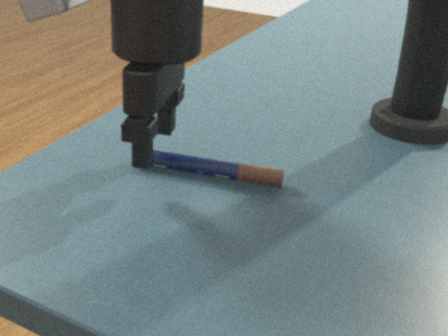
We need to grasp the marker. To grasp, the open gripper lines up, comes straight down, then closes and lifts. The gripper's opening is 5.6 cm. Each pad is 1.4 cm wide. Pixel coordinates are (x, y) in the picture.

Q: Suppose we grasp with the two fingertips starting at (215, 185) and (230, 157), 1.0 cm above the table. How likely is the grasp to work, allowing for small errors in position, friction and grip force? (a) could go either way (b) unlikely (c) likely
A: a
